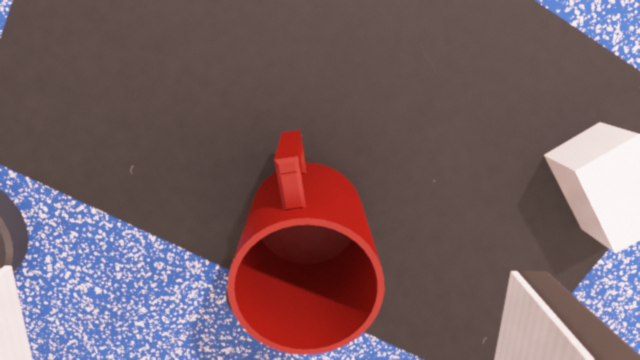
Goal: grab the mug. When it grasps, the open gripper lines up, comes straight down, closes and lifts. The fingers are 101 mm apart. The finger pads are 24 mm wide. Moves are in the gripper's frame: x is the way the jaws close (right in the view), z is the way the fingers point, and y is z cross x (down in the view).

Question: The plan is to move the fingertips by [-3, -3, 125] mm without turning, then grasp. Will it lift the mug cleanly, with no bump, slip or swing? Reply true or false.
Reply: false
